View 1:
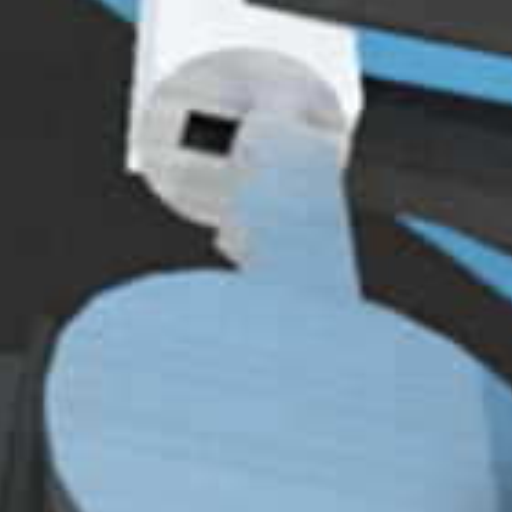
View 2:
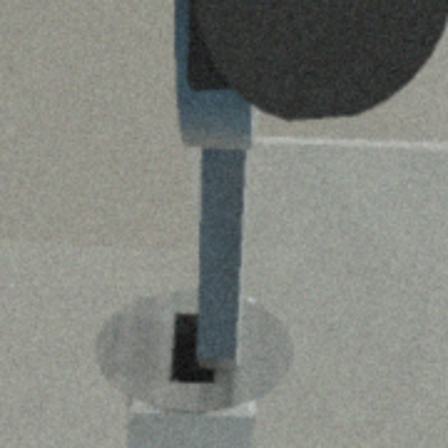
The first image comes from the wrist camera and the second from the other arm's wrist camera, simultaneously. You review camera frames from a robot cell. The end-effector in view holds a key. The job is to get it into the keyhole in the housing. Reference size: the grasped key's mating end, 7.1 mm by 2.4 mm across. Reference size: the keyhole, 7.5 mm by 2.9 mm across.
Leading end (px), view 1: (270, 123)
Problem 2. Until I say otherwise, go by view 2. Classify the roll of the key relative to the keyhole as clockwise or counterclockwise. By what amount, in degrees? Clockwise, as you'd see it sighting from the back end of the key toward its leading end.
Clockwise, 3 deg
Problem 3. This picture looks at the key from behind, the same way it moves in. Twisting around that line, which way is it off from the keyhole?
Clockwise.
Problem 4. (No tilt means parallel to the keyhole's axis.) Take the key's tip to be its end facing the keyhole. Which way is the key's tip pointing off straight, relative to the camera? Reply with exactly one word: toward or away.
away
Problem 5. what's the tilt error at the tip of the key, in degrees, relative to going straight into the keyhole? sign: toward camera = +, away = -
-3°
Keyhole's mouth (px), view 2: (194, 347)
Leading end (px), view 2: (220, 358)
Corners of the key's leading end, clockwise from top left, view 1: (259, 102), (293, 110), (280, 143), (247, 135)
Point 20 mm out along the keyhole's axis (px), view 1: (243, 341)
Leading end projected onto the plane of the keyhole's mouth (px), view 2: (219, 360)
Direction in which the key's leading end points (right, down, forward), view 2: [0.01, 0.73, 0.68]
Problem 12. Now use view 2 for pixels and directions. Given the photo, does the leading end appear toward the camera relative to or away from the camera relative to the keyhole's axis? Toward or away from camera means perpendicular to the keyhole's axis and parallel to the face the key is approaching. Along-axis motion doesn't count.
Toward
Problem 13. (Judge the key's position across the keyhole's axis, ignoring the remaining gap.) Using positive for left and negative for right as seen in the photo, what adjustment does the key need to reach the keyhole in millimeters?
+1.7 mm
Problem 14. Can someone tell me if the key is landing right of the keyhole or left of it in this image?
It's landing right of it.
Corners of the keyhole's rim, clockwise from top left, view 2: (175, 313), (217, 314), (214, 384), (169, 382)
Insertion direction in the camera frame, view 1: [0.01, -0.58, 0.82]
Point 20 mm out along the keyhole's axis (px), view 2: (200, 64)
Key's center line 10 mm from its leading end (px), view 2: (224, 230)
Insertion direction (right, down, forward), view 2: [0.01, 0.76, 0.65]
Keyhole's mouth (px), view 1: (242, 140)
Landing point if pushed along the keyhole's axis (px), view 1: (270, 121)
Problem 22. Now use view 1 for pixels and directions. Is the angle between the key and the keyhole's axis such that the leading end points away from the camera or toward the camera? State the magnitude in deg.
Toward, 1 deg
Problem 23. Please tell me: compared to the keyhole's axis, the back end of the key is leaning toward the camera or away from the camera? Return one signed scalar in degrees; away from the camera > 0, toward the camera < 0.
+1
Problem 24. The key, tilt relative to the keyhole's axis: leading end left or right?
Left
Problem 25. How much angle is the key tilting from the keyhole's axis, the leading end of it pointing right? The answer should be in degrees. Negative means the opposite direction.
-2
